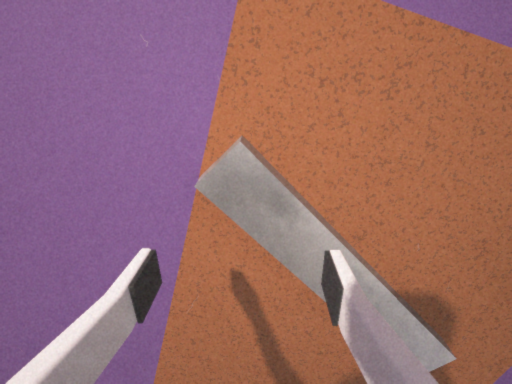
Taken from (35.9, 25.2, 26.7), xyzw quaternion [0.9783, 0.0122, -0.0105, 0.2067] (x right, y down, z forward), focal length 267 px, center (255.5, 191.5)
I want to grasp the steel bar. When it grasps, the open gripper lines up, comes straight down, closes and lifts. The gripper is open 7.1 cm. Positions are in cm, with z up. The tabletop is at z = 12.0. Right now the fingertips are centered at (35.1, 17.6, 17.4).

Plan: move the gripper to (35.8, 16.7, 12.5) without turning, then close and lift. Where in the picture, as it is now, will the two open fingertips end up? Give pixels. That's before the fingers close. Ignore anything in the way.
(200, 225) and (315, 225)

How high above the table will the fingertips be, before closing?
0.5 cm

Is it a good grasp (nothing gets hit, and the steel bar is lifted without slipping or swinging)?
No
